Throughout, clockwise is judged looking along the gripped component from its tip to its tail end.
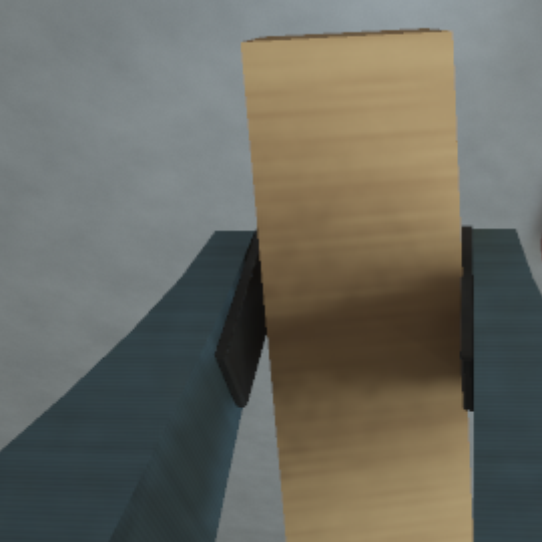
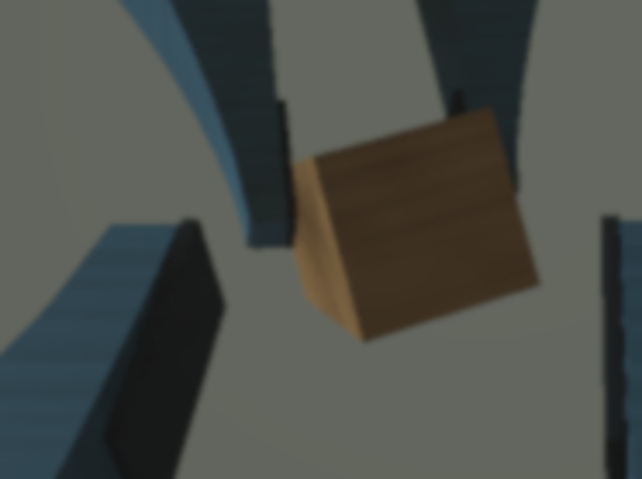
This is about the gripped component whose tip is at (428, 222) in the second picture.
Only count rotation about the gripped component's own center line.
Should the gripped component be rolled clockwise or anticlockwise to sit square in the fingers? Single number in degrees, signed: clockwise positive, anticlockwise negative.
12
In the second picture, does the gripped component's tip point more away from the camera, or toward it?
Toward
